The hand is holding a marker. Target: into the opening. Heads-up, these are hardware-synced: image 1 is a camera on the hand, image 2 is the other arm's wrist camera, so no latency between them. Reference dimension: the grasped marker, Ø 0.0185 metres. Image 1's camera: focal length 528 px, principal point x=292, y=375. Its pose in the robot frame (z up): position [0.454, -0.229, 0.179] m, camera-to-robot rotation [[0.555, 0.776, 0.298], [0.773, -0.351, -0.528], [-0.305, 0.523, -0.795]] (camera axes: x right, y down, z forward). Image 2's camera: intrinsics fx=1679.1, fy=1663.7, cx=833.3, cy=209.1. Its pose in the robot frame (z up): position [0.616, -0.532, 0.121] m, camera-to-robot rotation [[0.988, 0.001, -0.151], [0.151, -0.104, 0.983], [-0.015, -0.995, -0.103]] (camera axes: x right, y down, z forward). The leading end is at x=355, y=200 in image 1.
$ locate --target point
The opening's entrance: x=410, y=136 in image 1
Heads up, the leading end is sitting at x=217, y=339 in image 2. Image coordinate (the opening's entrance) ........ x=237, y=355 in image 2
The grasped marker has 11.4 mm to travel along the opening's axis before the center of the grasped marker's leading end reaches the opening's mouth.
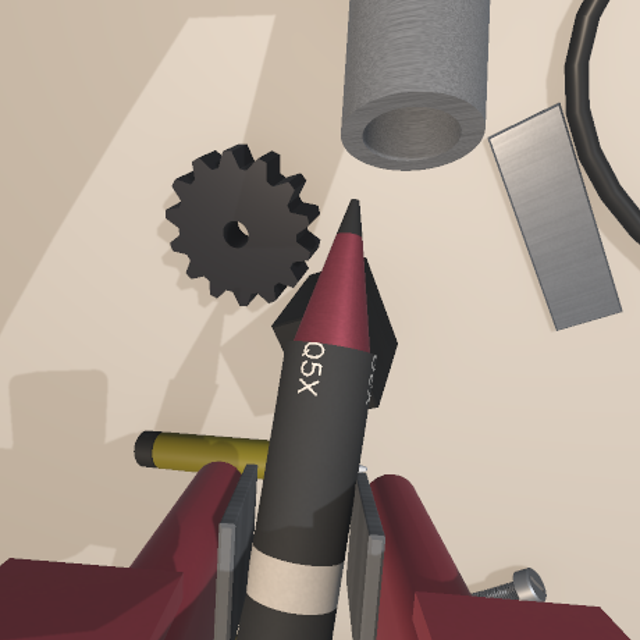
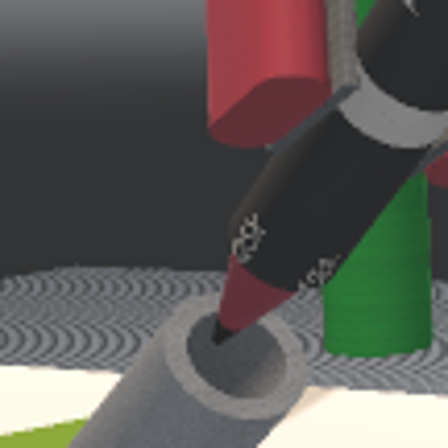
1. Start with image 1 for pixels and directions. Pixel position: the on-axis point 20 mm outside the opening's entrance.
x=405, y=234
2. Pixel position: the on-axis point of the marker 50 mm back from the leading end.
x=316, y=441
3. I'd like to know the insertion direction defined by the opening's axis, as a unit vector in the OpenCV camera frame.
[0.07, -0.99, 0.10]
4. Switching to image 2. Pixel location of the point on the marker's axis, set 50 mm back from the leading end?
x=331, y=179
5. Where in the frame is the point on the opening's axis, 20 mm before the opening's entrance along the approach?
x=288, y=294
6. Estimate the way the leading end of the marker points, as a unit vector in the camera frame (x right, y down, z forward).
[-0.58, 0.55, 0.60]
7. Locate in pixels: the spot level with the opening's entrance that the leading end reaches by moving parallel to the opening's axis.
x=188, y=374
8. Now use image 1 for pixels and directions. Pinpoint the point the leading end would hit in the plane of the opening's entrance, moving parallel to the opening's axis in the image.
x=358, y=148
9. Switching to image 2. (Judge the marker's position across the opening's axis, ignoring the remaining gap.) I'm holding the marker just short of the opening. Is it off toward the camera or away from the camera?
It's off toward the camera.
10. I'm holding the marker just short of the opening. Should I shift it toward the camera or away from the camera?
I should shift it away from the camera.
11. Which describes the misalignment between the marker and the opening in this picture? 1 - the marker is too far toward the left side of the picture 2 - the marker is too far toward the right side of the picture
1
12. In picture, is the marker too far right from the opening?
No
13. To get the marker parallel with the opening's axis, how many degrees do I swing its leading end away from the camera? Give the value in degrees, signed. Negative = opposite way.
-6
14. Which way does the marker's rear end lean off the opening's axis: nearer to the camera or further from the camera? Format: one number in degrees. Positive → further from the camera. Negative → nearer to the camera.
-6
